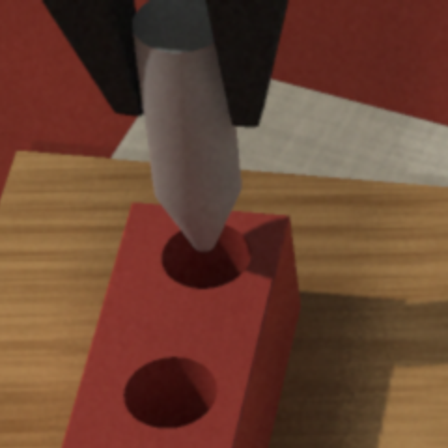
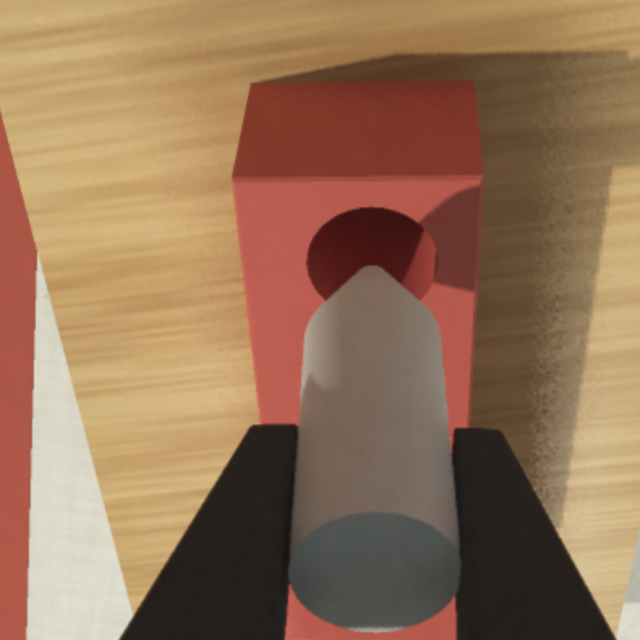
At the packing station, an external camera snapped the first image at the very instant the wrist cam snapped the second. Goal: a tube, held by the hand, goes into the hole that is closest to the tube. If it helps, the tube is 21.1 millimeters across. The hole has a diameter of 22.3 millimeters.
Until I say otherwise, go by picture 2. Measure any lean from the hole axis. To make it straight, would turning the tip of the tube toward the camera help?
Yes
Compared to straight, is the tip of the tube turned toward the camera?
No
